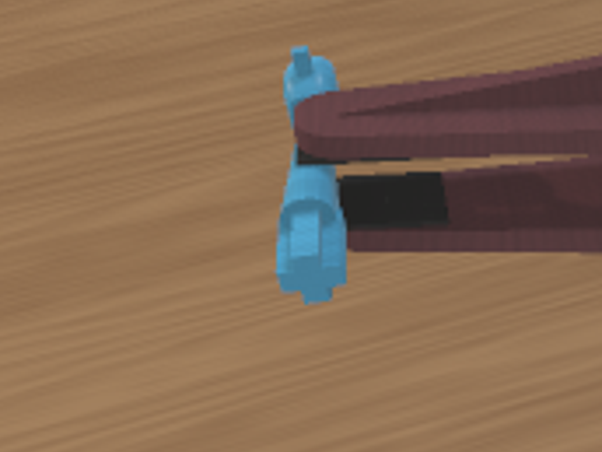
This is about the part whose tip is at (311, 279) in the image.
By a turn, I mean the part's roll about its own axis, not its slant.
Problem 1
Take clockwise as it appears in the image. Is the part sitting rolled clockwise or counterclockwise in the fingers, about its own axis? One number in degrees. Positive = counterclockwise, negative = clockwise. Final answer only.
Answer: 8.0
